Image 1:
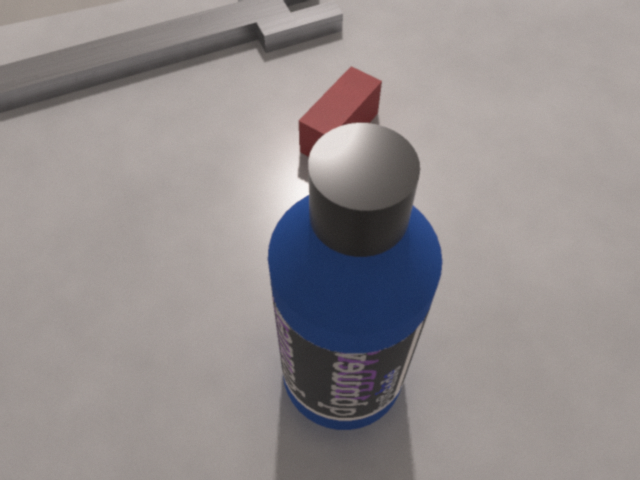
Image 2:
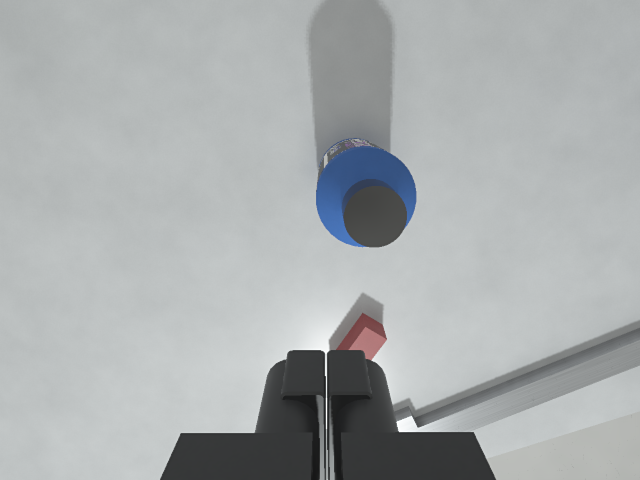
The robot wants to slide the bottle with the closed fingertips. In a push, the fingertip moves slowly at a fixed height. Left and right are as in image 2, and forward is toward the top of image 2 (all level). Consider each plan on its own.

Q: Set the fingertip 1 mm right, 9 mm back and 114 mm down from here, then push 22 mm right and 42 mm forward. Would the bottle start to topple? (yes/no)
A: yes

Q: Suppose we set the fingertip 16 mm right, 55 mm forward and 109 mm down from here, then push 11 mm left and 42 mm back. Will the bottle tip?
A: Yes

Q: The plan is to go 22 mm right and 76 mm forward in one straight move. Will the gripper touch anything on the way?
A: No.
